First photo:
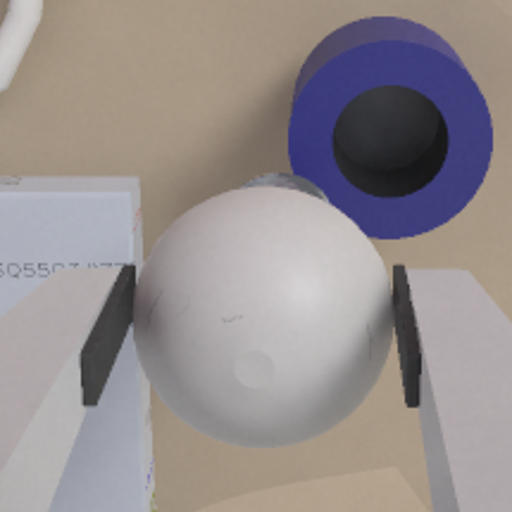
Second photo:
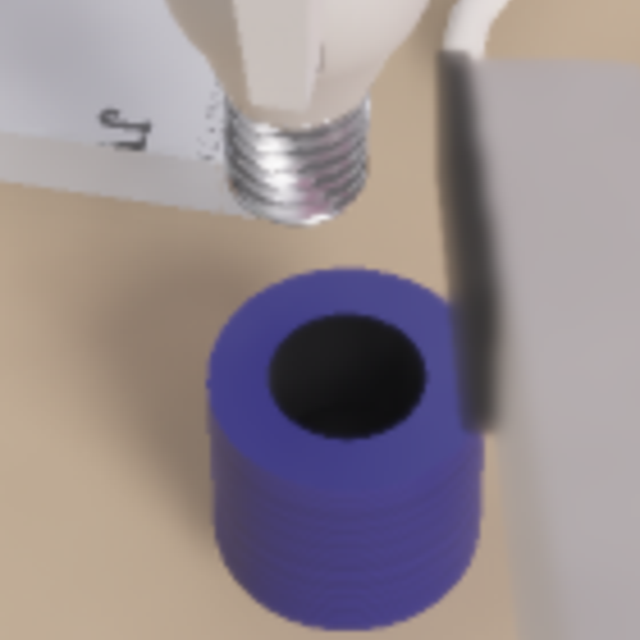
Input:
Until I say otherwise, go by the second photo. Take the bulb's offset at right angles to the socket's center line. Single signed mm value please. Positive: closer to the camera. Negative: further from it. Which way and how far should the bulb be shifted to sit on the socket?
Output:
15.0

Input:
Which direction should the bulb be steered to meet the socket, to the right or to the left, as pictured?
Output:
It should be steered to the right.
